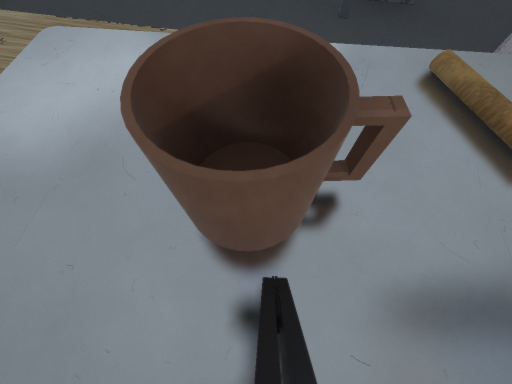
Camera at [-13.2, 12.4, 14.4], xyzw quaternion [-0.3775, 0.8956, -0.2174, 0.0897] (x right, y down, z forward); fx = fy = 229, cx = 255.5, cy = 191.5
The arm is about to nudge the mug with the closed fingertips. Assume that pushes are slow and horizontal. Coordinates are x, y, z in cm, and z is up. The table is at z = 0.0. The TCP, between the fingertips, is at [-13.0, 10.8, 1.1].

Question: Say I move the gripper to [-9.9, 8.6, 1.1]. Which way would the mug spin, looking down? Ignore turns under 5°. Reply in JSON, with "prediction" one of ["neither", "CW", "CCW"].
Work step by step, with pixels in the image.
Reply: The push goes from [274, 284] to [262, 219].
In the image, it goes mostly up.
The center of mass is at [256, 159]. Projected to the push's height, it's at [256, 182].
The push's line passes through the center of mass.
Pushing up, through the center of mass, slides it with almost no turn.
Answer: {"prediction": "neither"}

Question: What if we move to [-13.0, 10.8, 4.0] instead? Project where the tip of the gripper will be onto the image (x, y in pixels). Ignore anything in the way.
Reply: [279, 277]

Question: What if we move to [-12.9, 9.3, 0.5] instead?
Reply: [290, 265]

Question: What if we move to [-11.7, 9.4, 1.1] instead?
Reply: [274, 248]

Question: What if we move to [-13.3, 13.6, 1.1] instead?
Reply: [239, 331]

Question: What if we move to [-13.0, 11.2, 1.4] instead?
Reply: [269, 289]
